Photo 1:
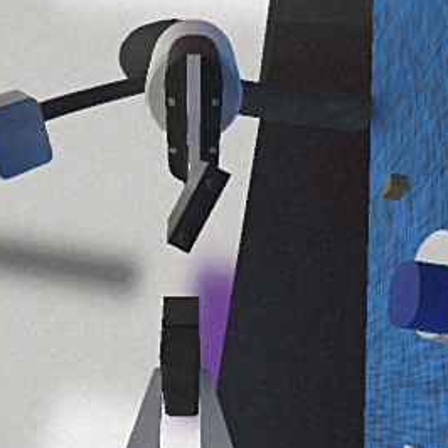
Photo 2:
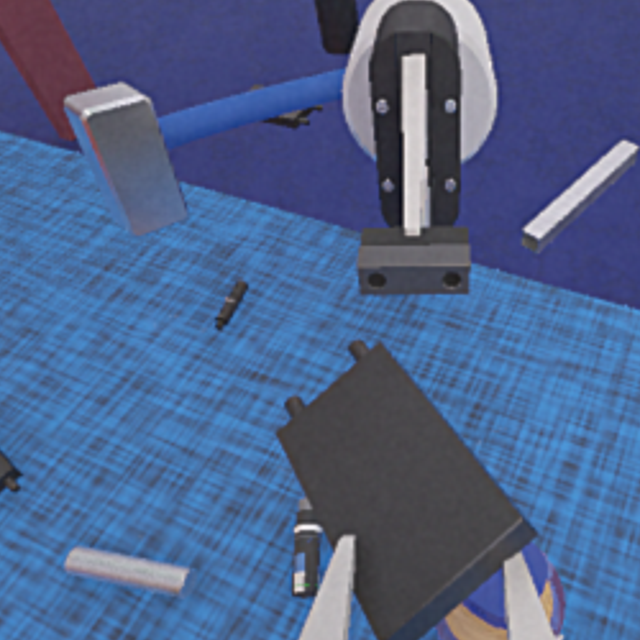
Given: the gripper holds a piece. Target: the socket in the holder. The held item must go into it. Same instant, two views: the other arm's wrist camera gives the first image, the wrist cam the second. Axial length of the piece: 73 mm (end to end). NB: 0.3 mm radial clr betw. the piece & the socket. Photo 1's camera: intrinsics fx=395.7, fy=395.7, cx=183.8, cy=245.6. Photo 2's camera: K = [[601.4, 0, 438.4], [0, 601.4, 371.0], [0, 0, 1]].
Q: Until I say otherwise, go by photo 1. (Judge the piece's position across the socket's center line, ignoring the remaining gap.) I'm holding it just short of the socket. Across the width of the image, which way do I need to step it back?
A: To the left.
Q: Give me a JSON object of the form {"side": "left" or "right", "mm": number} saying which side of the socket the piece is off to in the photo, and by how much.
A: {"side": "right", "mm": 6}
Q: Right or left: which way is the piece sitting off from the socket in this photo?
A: right
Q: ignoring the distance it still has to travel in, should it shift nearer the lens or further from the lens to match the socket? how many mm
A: further from the lens, 24 mm
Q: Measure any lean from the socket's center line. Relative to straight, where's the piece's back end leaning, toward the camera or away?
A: It's leaning away from the camera.
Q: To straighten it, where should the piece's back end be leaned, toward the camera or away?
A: It should be leaned toward the camera.
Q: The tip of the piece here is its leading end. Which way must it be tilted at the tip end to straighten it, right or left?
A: left
